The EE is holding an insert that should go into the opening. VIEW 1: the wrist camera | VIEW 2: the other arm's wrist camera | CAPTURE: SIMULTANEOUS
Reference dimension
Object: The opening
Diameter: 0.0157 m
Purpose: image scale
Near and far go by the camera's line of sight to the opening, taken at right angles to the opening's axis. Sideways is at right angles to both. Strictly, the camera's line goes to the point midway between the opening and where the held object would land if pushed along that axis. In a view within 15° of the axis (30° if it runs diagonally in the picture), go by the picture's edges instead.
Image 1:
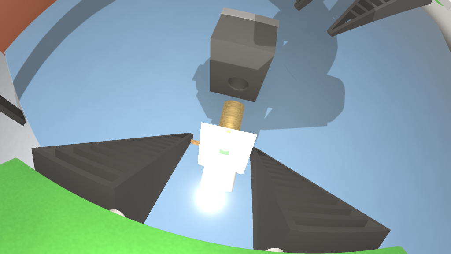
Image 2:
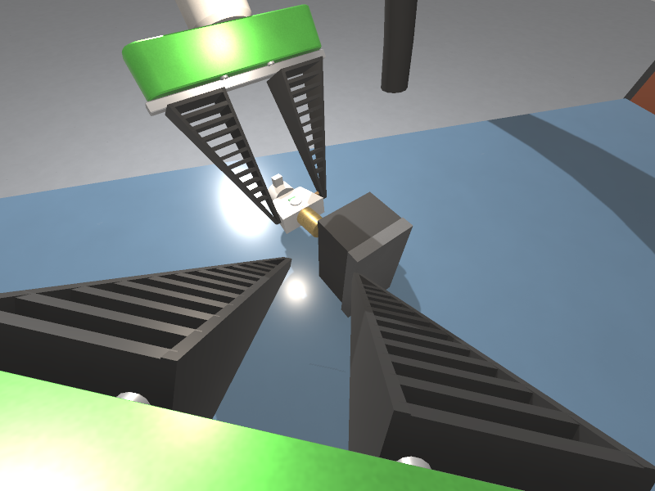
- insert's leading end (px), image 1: [234, 104]
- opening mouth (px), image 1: [238, 84]
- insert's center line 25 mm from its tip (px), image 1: [227, 137]
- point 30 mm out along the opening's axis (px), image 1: [229, 117]
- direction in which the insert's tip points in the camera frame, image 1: [0.21, -0.94, 0.27]
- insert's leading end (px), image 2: [320, 229]
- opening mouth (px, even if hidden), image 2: [338, 248]
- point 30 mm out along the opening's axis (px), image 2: [314, 223]
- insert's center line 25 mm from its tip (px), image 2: [301, 212]
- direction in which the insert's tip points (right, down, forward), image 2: [0.62, 0.56, -0.55]
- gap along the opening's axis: 20.3 mm
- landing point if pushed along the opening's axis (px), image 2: [337, 247]
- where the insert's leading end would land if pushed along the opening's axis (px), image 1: [239, 82]
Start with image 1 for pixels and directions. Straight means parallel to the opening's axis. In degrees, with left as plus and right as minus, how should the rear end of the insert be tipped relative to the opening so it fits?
+2°
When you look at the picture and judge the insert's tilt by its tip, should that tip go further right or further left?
The tip should go further right.
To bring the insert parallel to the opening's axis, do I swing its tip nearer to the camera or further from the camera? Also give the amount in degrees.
6 degrees further
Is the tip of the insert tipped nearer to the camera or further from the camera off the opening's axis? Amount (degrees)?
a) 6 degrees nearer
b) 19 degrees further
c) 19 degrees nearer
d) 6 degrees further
a
